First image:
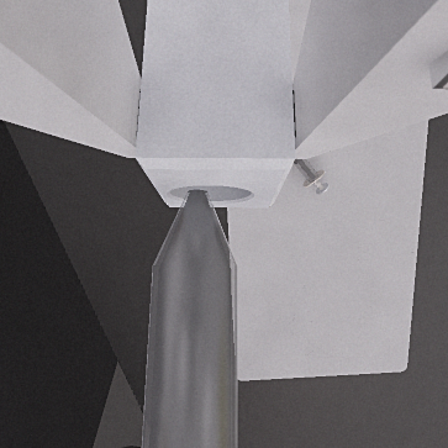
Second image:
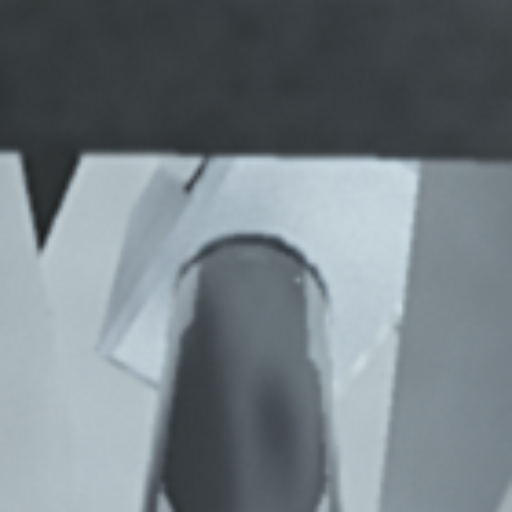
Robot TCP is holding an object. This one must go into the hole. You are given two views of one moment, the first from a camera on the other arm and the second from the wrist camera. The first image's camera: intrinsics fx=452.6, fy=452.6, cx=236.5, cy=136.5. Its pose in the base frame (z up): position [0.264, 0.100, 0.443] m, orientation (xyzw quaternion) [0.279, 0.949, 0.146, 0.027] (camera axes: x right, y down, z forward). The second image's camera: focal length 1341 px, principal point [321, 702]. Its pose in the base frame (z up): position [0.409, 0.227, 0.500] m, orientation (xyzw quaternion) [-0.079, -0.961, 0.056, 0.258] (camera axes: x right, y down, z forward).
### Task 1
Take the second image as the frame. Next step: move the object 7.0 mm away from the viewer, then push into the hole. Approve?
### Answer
Yes. It's already straight, so go ahead.
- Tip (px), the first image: [197, 191]
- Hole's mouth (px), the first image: [210, 195]
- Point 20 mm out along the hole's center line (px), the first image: [209, 262]
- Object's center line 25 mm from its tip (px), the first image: [195, 280]
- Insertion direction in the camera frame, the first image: [0.00, -0.94, 0.34]
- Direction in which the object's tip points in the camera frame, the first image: [0.00, -0.94, 0.34]
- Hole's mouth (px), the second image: [250, 311]
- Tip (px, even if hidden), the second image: [251, 270]
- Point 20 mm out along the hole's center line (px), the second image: [248, 363]
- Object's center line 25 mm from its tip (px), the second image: [248, 333]
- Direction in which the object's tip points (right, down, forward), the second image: [-0.03, -0.62, 0.78]
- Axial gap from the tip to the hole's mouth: 0.1 mm
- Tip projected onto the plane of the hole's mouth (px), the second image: [251, 270]
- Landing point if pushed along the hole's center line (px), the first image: [197, 191]
